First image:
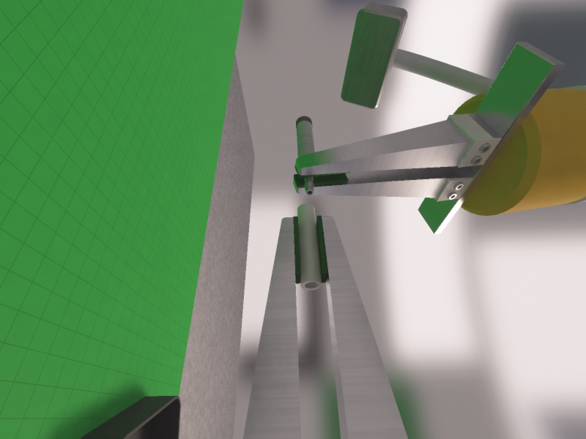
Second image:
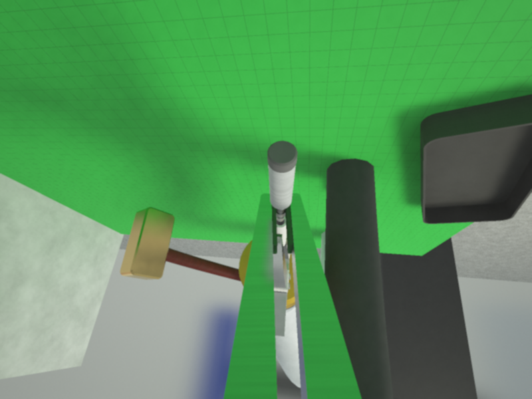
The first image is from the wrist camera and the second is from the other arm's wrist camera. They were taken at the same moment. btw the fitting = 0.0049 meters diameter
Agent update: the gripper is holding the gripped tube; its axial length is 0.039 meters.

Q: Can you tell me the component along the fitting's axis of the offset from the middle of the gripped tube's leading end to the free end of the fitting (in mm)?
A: 10.4
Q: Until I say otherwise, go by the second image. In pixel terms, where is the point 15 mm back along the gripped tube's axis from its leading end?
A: (280,229)
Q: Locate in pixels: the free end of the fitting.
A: (280,218)
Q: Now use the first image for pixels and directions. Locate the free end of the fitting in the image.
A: (309,192)
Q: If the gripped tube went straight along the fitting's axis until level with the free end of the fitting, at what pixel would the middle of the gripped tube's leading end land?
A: (304,192)
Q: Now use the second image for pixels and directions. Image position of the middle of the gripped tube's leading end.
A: (280,221)
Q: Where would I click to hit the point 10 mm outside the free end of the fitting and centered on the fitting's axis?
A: (280,224)
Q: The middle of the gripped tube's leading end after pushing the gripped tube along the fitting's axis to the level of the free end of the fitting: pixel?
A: (280,213)
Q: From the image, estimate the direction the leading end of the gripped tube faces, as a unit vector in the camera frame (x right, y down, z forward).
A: [-0.04, -0.42, -0.90]
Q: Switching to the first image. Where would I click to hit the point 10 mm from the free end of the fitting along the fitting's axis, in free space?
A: (311,208)
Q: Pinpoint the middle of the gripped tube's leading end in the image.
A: (306,208)
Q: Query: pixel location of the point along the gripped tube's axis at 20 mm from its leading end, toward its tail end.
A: (308,244)
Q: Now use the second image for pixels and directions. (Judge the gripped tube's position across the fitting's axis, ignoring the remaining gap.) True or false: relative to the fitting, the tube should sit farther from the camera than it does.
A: False
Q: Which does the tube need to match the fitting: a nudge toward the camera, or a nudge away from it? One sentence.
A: It needs a nudge toward the camera.
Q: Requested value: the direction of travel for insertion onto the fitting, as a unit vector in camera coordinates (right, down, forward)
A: [-0.04, -0.42, -0.90]
